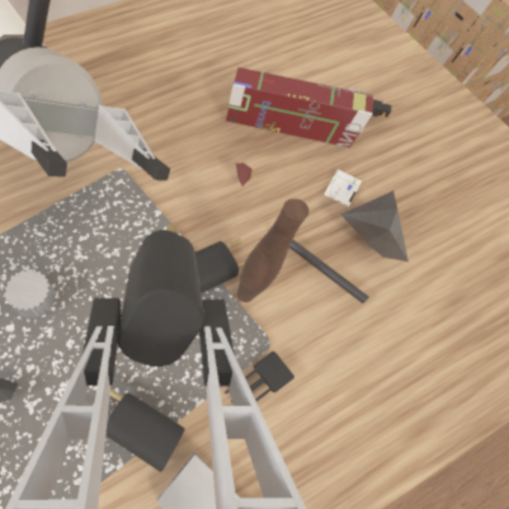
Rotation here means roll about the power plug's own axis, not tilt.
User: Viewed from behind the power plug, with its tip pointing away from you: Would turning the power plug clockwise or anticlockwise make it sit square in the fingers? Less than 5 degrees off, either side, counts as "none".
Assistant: Anticlockwise
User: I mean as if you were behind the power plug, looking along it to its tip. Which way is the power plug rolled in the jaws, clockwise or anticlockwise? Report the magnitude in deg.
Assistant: Clockwise, 25 degrees
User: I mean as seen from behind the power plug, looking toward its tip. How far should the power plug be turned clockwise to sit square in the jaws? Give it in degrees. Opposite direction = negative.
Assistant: -25
